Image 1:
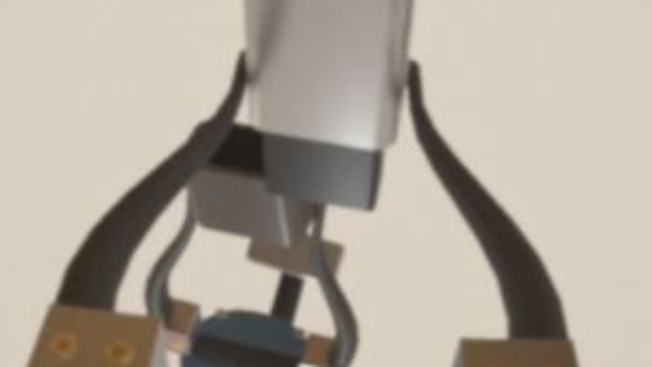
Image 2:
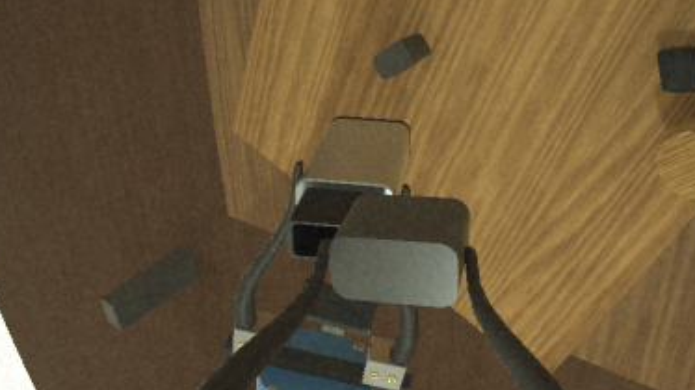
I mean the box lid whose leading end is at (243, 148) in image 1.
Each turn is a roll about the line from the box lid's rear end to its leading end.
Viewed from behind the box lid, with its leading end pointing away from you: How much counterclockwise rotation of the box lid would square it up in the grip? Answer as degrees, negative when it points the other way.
-5
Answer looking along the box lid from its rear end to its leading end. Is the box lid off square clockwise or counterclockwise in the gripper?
Counterclockwise
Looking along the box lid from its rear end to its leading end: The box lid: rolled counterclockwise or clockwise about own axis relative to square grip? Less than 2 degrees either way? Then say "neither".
Counterclockwise
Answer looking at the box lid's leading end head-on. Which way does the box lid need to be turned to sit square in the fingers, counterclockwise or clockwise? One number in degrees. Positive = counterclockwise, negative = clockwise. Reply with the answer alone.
5
